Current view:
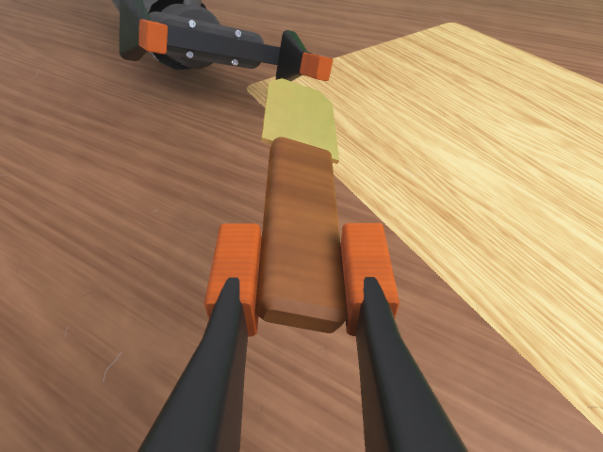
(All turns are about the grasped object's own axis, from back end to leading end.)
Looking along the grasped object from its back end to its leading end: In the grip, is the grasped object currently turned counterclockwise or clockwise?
Clockwise

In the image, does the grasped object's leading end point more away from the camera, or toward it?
Away

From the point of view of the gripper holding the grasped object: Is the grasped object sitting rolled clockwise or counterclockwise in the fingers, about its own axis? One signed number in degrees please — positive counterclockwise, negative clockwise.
-20
